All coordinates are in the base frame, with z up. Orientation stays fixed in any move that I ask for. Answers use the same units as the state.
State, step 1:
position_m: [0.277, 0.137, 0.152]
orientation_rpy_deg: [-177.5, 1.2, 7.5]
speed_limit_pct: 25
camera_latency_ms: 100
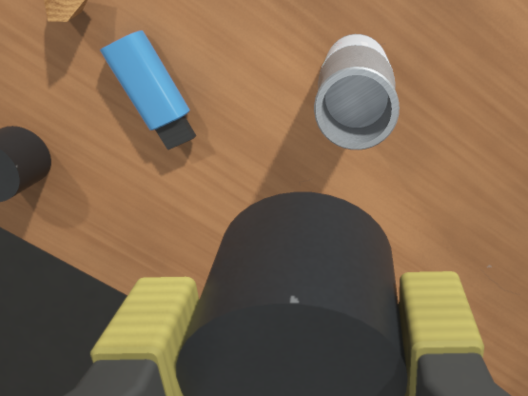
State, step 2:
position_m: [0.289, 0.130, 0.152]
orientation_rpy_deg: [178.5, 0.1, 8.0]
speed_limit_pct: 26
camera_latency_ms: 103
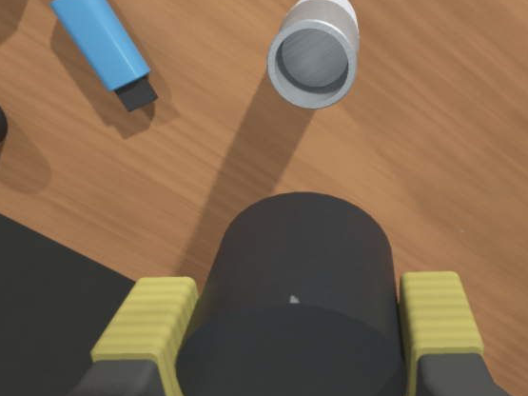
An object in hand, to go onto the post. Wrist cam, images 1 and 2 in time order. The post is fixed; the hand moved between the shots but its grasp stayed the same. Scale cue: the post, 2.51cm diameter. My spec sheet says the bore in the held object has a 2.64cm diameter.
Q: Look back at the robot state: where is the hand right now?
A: [0.289, 0.130, 0.152]
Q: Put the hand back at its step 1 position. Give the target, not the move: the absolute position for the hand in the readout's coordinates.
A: [0.277, 0.137, 0.152]
